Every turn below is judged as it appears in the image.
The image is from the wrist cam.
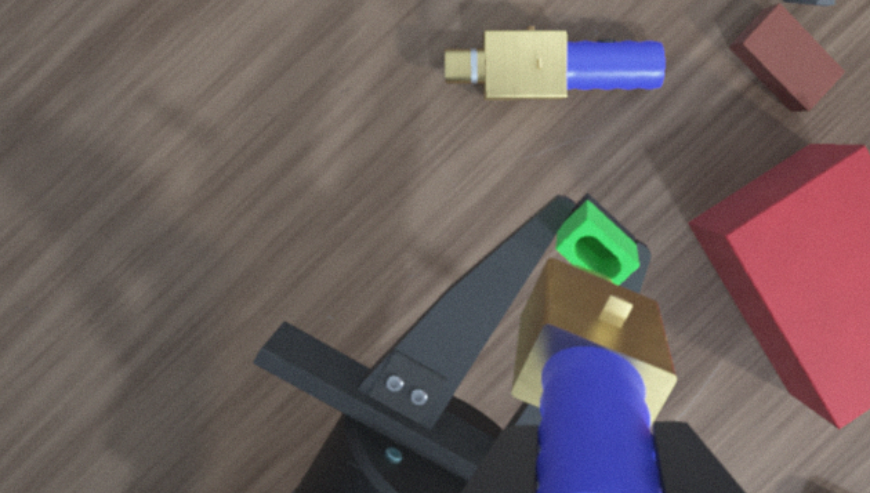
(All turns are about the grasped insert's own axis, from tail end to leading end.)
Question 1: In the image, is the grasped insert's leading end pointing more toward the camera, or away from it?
Away

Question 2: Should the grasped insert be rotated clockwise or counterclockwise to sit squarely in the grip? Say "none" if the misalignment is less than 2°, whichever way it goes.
Counterclockwise
